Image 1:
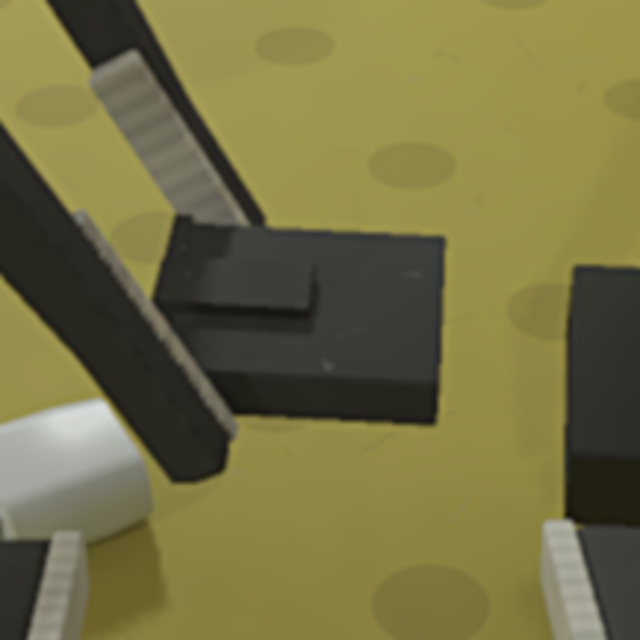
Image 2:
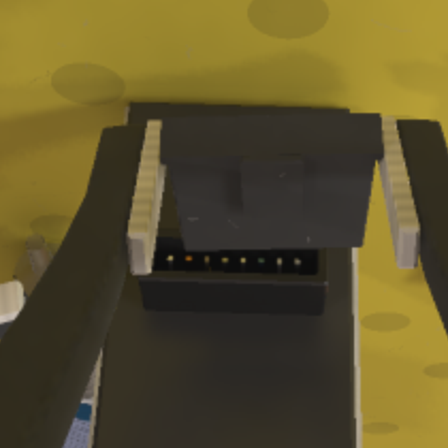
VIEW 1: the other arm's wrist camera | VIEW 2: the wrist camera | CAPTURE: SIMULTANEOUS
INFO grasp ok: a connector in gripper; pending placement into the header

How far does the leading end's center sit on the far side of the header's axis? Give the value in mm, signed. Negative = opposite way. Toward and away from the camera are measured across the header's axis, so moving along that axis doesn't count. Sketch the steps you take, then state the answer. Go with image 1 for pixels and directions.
Image 1: leading end at [442, 327], header at [567, 388]
Image 2: leading end at [273, 233], header at [234, 255]
Let g be the gap along the axis, d the offset away from image 1's camera, and s the offset downward in image 1
s ≈ -5.5 mm
In image 1 it looks 13.0 mm out along the axis: 1.0 g + 0.04 d = 13.0
In image 2 it looks 6.0 mm across the axis (right is positive): 0.83 d - 0.56 s = 6.0
Solving: g = 12.9 mm, d = 3.5 mm
=> +3.5

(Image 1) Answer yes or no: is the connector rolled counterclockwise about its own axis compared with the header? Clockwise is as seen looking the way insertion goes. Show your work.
Across its leading end, its midline runs from [440, 349] to [444, 304]
Matched to the header, that would run from [440, 348] to [444, 305]
So it's rolled about 2° counterclockwise
=> Yes

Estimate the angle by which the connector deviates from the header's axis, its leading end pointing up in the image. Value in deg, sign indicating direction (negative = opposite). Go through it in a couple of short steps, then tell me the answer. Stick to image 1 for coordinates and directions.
Leading end at [442, 327]
20 mm back along its center line: [246, 316]
If it were straight, that would be at [247, 317]
The difference has a component of 0.8 px up in the image
At about 9.83 px/mm, that's 0.8 / 9.83 = 0.1 mm
Its tail end leans asin(0.1 / 20) = 0° that way
=> 0

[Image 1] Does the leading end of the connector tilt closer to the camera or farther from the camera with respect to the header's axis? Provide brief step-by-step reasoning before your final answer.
Leading end at [442, 327]
20 mm back along its center line: [246, 316]
If it were straight, that would be at [247, 317]
The difference has a component of 1.2 px closer to the camera
At about 1.34 px/mm, that's 1.2 / 1.34 = 0.9 mm
Its tail end leans asin(0.9 / 20) = 3° that way, so its leading end points farther from the camera
=> Farther
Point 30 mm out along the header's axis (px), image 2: [232, 161]
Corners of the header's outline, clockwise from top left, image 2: [150, 236], [318, 241], [318, 275], [147, 270]
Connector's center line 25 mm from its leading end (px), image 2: [271, 151]
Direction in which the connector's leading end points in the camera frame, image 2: [0.01, 0.50, 0.87]
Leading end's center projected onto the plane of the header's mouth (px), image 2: [271, 269]
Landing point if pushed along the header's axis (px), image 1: [569, 333]
